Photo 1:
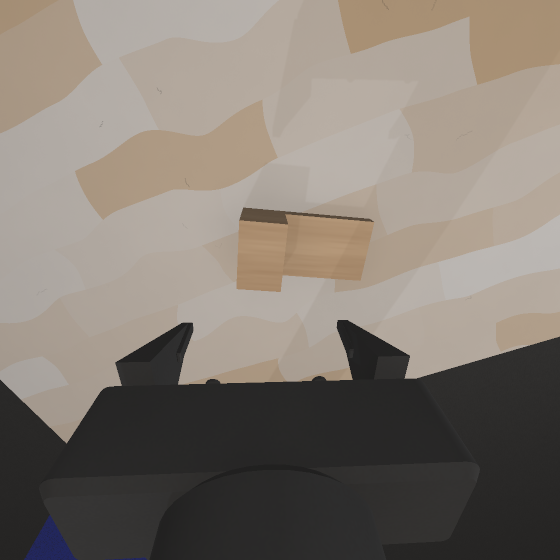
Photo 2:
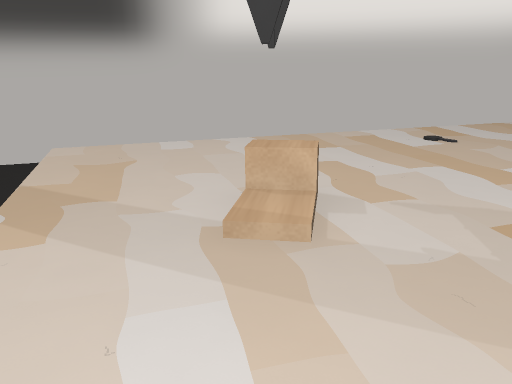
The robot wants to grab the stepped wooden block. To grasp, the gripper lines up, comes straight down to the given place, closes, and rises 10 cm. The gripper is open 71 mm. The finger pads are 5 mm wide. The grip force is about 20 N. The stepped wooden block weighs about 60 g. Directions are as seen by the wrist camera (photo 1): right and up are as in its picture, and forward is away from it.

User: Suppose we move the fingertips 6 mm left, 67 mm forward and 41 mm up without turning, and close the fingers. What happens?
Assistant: It's held firmly, and lifts cleanly.

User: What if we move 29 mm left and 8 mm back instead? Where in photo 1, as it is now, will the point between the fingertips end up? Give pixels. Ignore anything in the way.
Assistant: (204, 327)

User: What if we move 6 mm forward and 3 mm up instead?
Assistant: (266, 316)

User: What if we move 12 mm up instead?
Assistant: (265, 300)

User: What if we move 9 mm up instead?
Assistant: (265, 306)
